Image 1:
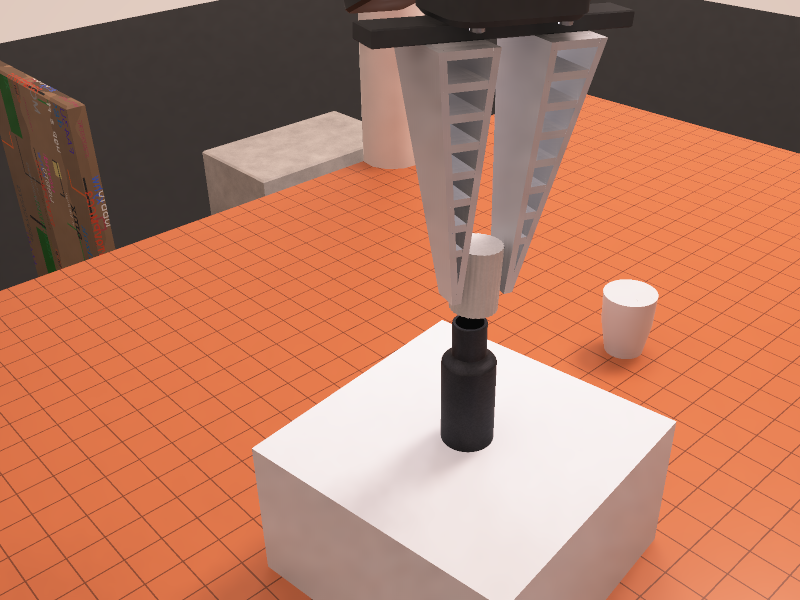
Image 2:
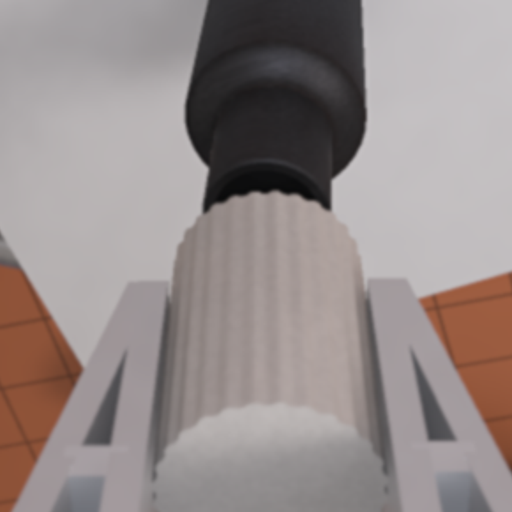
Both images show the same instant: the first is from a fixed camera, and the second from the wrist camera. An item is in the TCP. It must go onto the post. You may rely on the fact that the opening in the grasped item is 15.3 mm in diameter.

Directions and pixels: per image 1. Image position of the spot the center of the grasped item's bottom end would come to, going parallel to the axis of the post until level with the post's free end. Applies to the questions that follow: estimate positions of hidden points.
[472, 322]

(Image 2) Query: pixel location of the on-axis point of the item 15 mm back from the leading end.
[268, 377]

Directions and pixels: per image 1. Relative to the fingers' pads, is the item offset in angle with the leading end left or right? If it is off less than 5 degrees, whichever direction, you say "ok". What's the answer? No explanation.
ok

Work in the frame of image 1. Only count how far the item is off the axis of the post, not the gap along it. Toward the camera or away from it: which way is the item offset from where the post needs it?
Toward

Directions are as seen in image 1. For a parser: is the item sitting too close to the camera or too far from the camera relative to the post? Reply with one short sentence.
It is too close to the camera.

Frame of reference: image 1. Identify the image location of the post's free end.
[470, 321]

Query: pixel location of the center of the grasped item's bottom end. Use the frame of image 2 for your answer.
[267, 269]

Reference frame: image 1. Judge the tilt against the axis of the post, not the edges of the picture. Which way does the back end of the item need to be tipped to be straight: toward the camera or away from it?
The back end needs to be tipped toward the camera.

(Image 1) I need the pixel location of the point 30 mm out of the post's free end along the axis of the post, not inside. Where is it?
[471, 256]

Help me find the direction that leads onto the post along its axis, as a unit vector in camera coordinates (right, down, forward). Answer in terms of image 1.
[0.02, 0.85, 0.52]

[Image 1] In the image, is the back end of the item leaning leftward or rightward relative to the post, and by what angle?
Rightward, 3.1°

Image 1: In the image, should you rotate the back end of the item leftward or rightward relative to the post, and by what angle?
Leftward, 3.1°

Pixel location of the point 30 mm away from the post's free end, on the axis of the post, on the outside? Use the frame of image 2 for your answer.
[247, 432]

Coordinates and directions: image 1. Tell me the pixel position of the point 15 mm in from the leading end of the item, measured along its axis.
[476, 273]

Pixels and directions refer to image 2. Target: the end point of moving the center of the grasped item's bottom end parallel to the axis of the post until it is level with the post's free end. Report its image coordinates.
[271, 222]

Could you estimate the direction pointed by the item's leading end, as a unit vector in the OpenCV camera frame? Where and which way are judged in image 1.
[-0.04, 0.87, 0.50]

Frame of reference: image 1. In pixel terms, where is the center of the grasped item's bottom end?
[473, 306]

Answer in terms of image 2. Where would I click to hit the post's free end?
[266, 214]

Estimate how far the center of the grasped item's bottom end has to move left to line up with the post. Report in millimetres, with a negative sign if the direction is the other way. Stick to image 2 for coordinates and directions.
+0.6

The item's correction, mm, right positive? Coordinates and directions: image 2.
-0.6 mm
